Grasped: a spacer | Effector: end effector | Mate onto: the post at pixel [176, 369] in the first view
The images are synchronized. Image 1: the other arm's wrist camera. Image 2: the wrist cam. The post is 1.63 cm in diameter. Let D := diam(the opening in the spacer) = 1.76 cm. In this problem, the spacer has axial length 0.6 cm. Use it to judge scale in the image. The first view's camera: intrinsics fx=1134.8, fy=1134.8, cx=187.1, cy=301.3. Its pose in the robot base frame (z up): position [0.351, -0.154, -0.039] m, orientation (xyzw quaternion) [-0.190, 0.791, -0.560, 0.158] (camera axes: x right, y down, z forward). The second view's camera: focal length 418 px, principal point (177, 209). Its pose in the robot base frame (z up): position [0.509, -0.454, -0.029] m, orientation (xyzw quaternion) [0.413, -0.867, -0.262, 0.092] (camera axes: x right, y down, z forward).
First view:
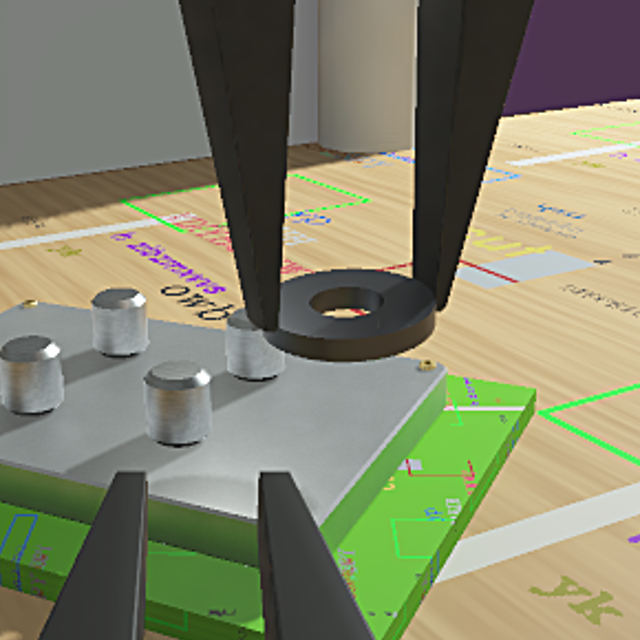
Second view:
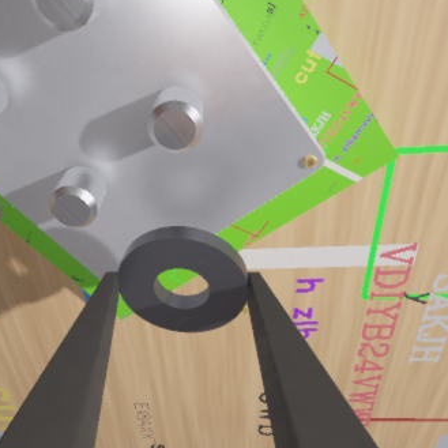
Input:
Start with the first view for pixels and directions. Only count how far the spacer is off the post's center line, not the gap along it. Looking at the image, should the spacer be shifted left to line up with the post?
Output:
Yes
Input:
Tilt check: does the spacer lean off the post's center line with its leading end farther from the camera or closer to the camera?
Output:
farther
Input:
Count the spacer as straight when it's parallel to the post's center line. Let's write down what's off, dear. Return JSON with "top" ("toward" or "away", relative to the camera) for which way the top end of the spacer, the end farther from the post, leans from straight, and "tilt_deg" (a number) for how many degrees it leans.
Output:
{"top": "toward", "tilt_deg": 4.5}
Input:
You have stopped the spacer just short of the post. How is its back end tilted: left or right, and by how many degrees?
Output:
Left, 2.6°
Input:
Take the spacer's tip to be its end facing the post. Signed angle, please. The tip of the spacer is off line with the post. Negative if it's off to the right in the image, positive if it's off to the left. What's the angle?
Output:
-2.6°
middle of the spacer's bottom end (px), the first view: (347, 324)
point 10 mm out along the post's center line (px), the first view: (175, 331)
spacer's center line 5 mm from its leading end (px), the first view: (346, 305)
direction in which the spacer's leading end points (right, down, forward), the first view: [0.09, 0.92, 0.39]
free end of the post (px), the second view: (71, 210)
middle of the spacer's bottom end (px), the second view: (183, 276)
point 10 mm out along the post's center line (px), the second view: (62, 227)
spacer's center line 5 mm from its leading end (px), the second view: (181, 287)
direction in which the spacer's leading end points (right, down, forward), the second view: [0.13, -0.57, 0.81]
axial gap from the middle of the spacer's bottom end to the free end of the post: 11.0 mm
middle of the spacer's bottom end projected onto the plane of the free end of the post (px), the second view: (185, 255)
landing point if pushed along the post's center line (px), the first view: (346, 367)
